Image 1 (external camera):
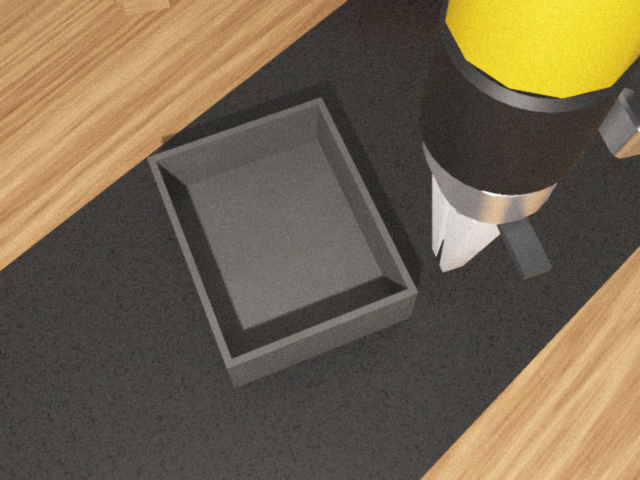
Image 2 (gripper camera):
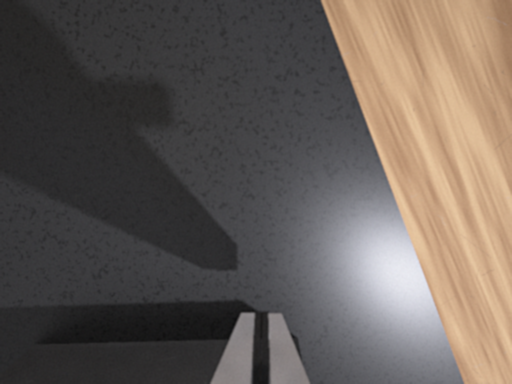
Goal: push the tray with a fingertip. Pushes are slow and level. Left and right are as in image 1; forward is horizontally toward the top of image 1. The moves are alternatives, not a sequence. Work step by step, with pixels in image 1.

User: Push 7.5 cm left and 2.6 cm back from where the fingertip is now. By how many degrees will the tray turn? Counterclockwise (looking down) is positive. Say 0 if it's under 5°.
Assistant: Center of mass: [279, 242]
Path: [447, 258] to [312, 303]
Looking along the push, its line passes 4.5 cm left of the center of mass.
Pushing on the left turns it clockwise.
Answer: -28

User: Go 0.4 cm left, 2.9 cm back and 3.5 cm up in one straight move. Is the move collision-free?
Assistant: Path of the gripper's tip: [447, 258] to [452, 284]
Height above the table: 2.7 cm to 6.2 cm
Nothing is in the way.
Answer: Yes.

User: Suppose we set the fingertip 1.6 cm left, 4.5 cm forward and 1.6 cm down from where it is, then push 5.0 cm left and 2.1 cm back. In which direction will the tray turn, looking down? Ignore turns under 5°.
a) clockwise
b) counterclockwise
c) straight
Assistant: Center of mass: [279, 242]
Path: [411, 199] to [327, 231]
Looking along the push, its line passes 0.2 cm left of the center of mass.
That leaves almost no lever to turn it.
Answer: c
